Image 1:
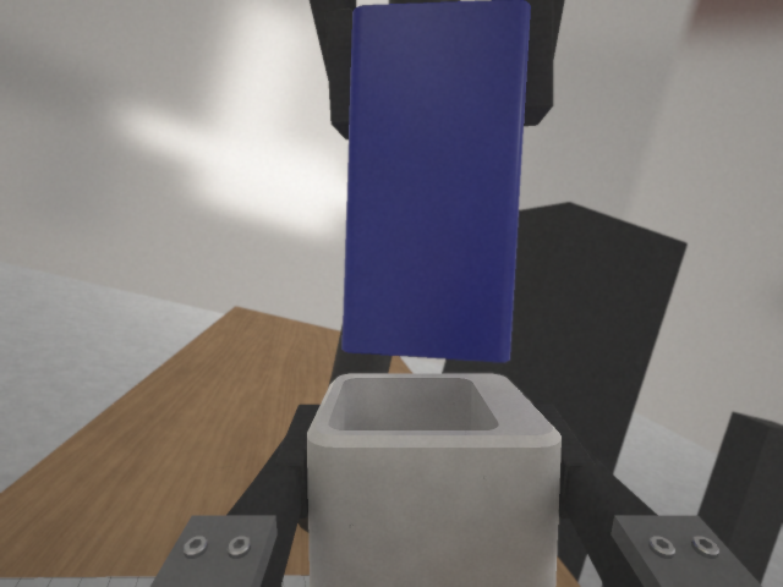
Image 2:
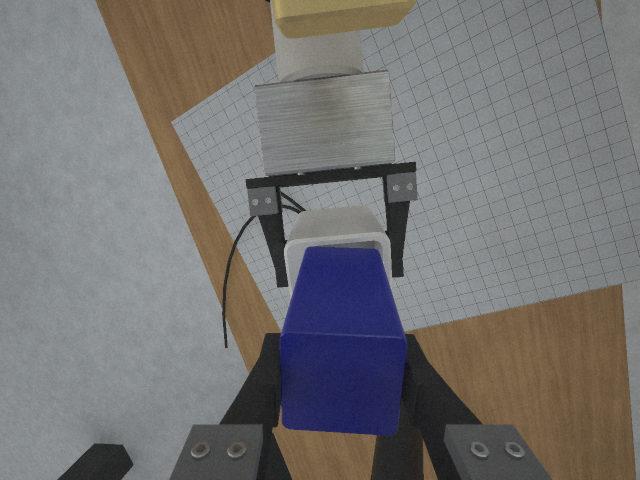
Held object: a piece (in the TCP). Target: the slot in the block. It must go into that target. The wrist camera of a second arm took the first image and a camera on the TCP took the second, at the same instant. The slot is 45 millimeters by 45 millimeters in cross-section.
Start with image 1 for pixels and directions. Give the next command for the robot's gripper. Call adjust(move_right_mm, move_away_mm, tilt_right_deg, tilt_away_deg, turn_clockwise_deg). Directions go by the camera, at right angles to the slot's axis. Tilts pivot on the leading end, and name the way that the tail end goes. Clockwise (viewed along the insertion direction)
adjust(-4.7, 5.8, -2, -2, -7)
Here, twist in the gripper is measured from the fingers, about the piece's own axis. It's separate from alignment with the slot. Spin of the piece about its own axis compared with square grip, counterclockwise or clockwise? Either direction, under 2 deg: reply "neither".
neither
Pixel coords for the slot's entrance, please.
(410, 399)
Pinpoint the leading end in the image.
(426, 342)
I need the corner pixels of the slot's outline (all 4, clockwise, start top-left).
(345, 377), (469, 377), (503, 430), (325, 430)
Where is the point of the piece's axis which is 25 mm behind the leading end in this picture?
(430, 255)
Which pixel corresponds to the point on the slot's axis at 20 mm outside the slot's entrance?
(410, 335)
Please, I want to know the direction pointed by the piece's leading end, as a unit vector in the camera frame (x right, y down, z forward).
[-0.04, 1.00, 0.06]
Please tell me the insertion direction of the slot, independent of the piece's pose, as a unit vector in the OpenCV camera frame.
[0.00, 1.00, 0.09]
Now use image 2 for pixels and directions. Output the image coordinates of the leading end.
(341, 281)
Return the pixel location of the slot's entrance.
(347, 277)
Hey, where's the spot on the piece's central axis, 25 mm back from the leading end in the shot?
(341, 303)
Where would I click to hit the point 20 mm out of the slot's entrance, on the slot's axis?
(349, 291)
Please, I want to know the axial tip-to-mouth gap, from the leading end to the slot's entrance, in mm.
19
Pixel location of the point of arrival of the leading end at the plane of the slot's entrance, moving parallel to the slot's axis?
(340, 268)
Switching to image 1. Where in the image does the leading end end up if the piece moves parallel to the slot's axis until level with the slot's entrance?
(426, 406)
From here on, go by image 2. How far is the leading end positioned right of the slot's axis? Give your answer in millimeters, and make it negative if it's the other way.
-4
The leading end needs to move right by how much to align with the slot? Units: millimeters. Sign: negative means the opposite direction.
4
